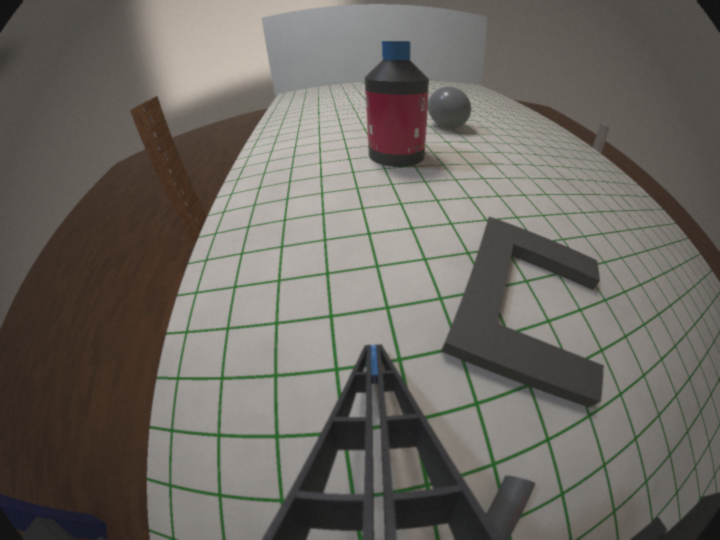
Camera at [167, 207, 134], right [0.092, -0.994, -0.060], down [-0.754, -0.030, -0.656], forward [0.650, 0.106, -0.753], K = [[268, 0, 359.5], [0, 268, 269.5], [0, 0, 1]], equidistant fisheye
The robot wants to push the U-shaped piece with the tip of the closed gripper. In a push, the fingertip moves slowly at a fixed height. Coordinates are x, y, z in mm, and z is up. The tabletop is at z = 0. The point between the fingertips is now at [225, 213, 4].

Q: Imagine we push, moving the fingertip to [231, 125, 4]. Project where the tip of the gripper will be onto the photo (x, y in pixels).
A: [525, 338]

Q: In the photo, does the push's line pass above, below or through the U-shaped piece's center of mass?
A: Below it

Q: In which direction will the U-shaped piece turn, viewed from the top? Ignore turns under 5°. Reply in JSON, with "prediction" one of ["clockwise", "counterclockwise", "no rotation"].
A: {"prediction": "counterclockwise"}

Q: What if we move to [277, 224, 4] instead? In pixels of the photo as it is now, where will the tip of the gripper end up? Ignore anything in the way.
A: [361, 272]

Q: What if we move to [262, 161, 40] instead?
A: [478, 254]

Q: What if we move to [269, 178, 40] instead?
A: [444, 242]

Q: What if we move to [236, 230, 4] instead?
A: [344, 328]
